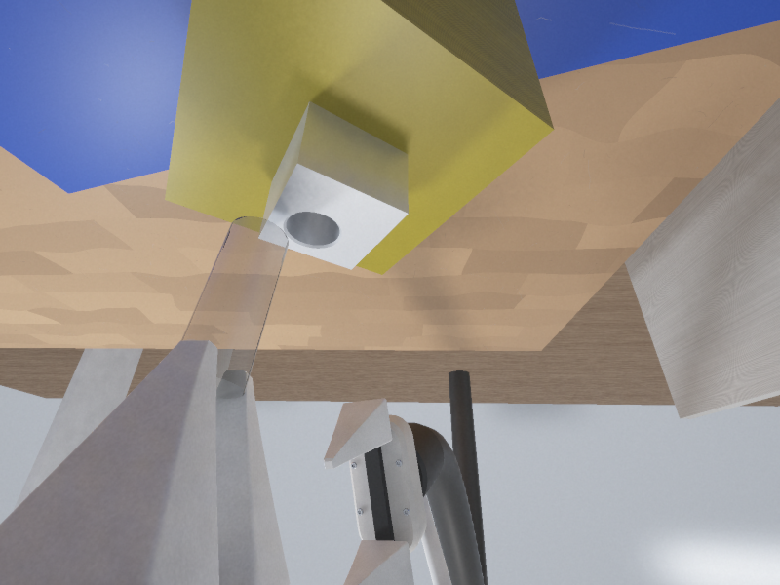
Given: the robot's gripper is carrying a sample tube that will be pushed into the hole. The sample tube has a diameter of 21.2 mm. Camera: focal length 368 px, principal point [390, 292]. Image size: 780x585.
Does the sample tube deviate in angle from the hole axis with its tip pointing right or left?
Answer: right

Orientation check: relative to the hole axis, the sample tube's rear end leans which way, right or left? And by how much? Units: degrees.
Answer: 4° left

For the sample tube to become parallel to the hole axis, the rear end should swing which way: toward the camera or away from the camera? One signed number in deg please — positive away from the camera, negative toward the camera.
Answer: 3

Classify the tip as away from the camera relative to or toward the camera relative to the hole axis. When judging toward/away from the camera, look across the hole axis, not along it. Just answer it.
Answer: toward

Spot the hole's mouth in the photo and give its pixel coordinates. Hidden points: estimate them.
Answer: [312, 231]

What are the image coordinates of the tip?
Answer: [260, 235]

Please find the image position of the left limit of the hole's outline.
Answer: [285, 225]

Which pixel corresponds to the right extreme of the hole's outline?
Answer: [338, 237]

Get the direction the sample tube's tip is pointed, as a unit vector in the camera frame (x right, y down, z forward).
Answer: [0.07, -0.83, 0.55]

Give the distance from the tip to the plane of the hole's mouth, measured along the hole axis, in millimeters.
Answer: 10

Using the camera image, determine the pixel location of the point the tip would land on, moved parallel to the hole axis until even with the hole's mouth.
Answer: [265, 214]

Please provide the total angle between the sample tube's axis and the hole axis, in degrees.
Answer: 6
